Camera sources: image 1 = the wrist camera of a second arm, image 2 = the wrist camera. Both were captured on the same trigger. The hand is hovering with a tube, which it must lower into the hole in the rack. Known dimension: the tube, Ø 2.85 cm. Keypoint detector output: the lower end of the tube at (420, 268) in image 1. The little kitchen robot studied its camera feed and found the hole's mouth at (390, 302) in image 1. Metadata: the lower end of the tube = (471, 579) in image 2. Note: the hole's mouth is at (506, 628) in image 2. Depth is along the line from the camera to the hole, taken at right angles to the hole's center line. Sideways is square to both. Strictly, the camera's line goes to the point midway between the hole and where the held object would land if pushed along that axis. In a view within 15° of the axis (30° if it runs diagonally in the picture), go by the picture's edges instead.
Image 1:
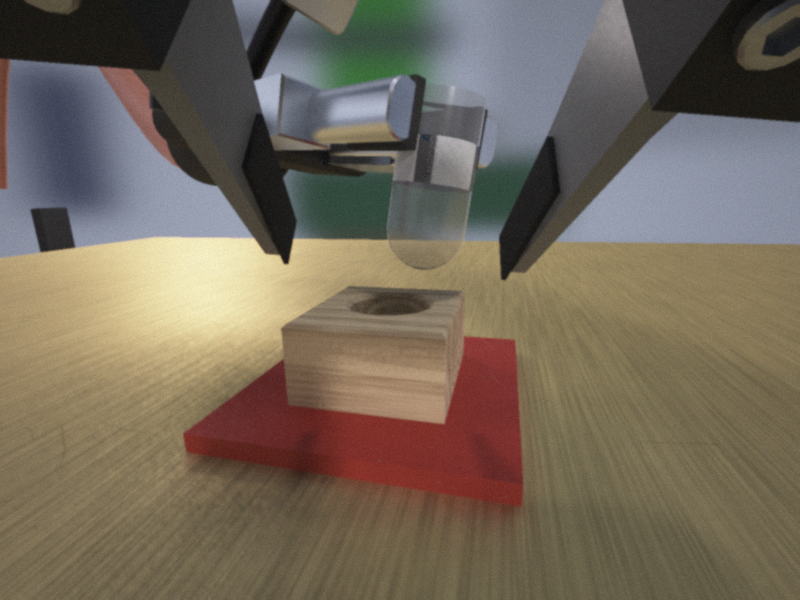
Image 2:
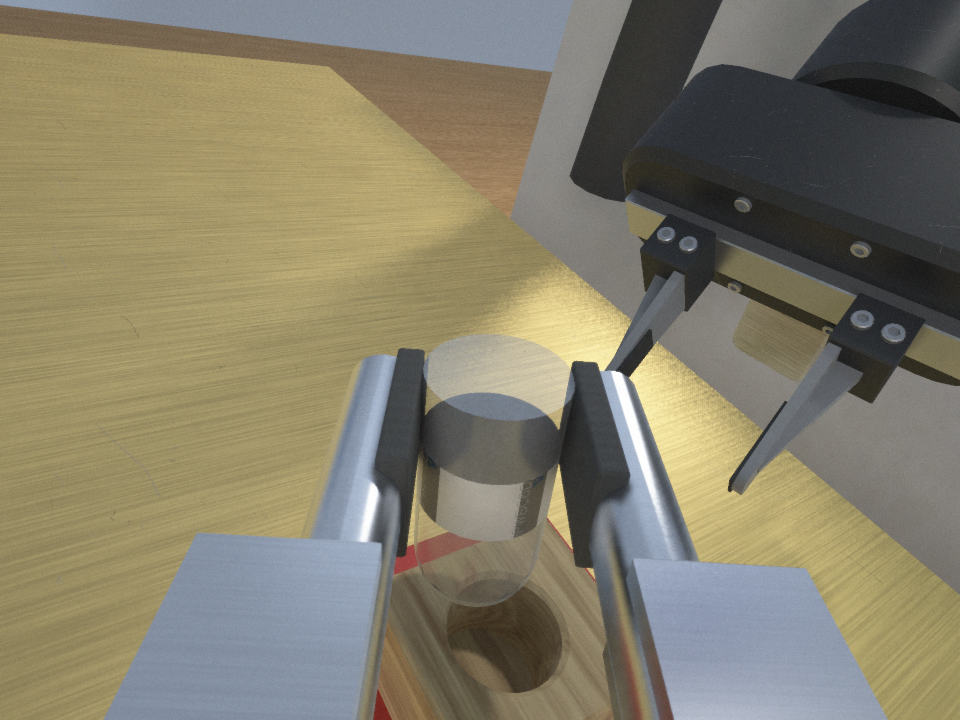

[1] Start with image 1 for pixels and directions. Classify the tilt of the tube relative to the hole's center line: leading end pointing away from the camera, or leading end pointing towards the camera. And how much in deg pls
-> 3° towards
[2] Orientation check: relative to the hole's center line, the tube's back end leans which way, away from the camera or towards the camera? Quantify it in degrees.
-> 3° away
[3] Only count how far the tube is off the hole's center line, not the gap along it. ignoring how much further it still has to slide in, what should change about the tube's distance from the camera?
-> make it closer
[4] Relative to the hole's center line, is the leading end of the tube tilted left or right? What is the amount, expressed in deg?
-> 9° left
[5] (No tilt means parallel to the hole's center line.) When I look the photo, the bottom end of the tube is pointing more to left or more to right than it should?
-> left
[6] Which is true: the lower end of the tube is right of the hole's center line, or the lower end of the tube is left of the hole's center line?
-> Right
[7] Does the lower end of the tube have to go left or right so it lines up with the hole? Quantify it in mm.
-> 11.2 mm left
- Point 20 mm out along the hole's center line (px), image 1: (389, 248)
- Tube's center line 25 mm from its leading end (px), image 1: (430, 200)
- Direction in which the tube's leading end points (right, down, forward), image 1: [-0.13, 0.97, 0.20]
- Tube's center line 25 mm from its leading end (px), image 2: (481, 504)
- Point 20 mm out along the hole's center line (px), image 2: (529, 581)
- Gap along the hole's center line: 11.7 mm
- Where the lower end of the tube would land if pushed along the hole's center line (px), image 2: (460, 606)
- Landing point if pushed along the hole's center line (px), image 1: (420, 299)
